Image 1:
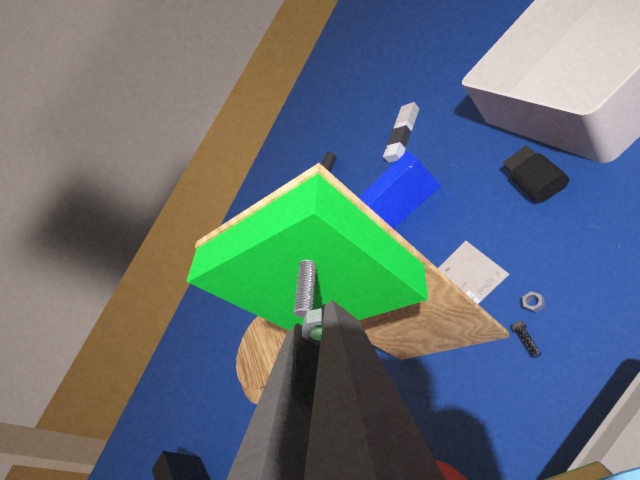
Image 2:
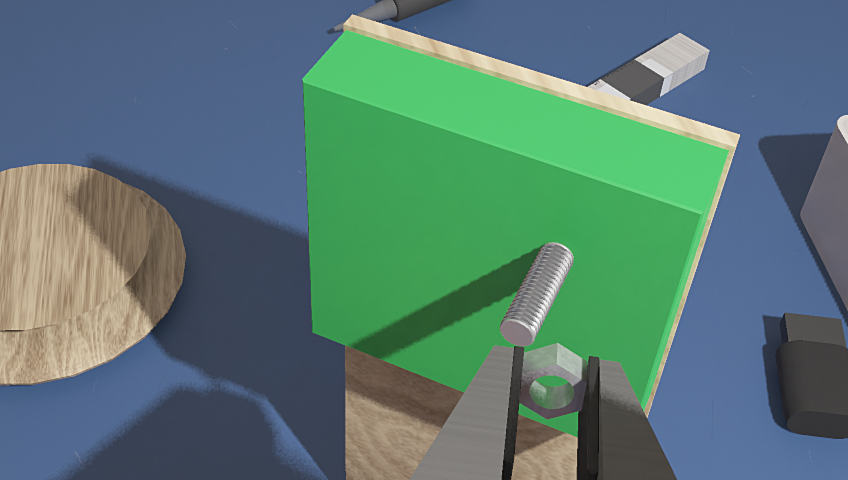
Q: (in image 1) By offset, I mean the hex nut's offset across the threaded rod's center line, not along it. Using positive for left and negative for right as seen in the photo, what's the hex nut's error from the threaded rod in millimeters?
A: -7.3 mm
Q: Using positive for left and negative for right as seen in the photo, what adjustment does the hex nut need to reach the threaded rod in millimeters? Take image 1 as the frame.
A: +7.3 mm
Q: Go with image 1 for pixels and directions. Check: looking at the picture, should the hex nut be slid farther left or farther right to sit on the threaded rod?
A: Farther left
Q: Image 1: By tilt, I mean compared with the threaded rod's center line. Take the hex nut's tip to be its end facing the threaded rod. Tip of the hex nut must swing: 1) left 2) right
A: 2
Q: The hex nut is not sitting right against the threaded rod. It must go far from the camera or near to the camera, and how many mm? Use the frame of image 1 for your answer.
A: Far from the camera, by 6.9 mm.
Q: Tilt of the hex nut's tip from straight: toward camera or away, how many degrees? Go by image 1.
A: Away, 19°
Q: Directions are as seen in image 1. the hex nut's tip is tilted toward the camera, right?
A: no
